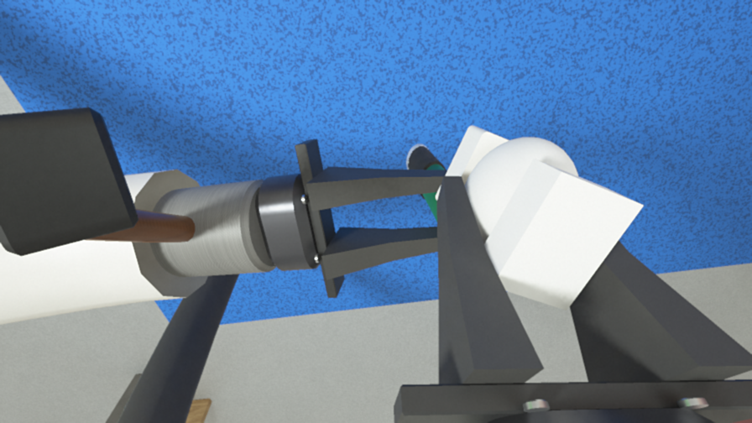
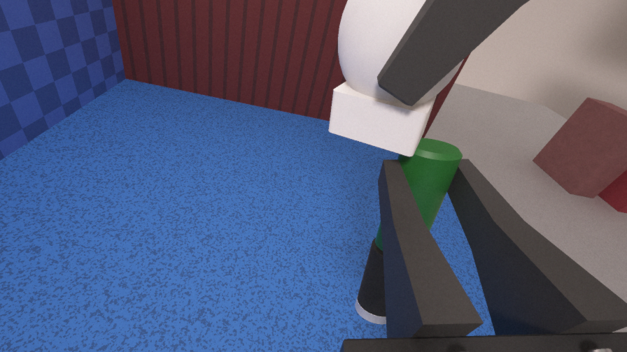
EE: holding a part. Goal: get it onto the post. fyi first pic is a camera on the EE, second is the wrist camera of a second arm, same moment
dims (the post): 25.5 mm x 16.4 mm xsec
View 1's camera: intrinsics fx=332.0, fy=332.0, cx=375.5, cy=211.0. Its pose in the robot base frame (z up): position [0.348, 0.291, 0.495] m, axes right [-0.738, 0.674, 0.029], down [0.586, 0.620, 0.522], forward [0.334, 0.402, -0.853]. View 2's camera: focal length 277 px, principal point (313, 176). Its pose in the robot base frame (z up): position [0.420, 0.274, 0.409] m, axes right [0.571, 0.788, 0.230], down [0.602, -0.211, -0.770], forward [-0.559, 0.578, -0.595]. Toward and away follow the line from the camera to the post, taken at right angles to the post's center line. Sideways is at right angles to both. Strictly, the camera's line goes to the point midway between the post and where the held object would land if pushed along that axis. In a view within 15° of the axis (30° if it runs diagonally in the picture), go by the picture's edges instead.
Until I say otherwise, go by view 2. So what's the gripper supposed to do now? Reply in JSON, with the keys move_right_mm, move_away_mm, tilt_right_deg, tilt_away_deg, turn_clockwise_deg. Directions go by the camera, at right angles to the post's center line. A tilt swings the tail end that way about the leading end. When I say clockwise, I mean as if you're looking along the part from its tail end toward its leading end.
{"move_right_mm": 24.4, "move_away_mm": -0.2, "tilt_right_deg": -1, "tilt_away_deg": -1, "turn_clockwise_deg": -13}

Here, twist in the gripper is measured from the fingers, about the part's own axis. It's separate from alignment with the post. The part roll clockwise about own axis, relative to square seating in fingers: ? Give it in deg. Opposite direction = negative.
20

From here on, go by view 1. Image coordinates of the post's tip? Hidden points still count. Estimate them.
(459, 220)

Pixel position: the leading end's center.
(478, 173)

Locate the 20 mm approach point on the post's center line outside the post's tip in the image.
(471, 237)

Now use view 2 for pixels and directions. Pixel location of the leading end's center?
(377, 131)

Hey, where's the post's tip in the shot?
(432, 145)

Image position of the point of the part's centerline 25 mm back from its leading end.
(390, 75)

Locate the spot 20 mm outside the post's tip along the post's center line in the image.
(448, 100)

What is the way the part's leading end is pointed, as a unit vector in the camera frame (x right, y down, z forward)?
[-0.08, 0.80, 0.59]

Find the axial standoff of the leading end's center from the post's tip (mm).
1

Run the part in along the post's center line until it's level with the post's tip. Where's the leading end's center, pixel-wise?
(376, 133)

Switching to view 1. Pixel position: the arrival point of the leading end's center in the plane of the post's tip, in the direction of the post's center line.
(477, 173)

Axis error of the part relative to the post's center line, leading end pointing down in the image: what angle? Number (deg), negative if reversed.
-1
